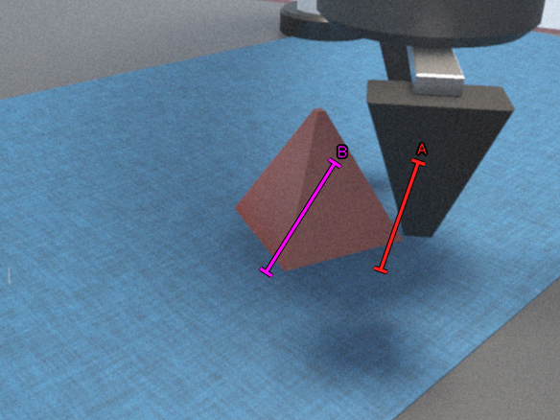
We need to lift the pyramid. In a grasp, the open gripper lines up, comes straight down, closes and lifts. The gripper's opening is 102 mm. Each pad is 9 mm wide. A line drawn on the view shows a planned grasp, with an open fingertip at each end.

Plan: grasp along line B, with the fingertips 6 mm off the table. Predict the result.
It slips out of the fingers as they lift.
